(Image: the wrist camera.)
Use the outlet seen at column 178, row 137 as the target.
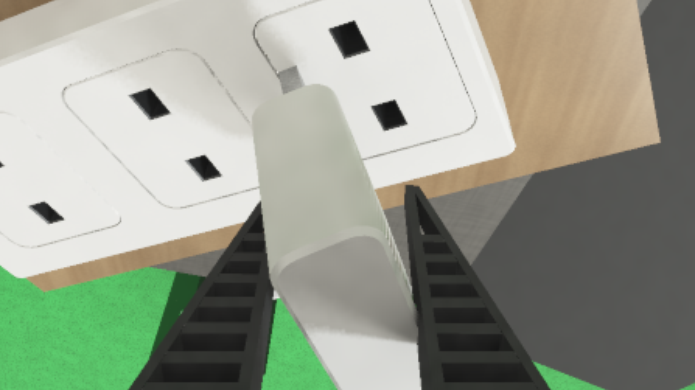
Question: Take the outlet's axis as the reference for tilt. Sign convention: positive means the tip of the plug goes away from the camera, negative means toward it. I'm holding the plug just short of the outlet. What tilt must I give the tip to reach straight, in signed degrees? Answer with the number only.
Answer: -11
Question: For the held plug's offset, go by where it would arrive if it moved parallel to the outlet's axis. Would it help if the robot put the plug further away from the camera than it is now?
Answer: Yes
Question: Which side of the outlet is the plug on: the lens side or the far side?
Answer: the lens side
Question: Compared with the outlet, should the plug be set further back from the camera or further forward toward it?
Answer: Further back
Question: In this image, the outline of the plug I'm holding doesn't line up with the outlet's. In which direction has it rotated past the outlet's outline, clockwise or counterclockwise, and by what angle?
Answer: Clockwise, 7°.
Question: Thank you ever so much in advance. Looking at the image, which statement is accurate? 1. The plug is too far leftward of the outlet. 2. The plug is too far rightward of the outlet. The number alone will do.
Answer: 2
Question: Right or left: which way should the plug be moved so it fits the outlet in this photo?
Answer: left
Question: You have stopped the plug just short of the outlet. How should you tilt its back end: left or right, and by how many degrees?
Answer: Left, 13°
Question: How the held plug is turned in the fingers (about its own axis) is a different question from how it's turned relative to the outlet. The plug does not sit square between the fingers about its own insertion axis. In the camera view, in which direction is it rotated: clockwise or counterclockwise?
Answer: Counterclockwise
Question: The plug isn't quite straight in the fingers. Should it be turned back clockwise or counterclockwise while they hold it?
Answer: It should be turned back clockwise, 18 degrees.
